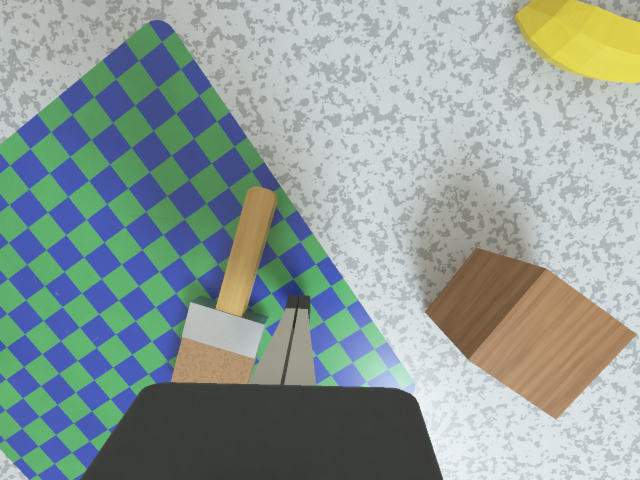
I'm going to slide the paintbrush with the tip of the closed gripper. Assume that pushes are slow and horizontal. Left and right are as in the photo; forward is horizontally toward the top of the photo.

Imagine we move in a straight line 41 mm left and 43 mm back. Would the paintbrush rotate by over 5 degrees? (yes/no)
yes
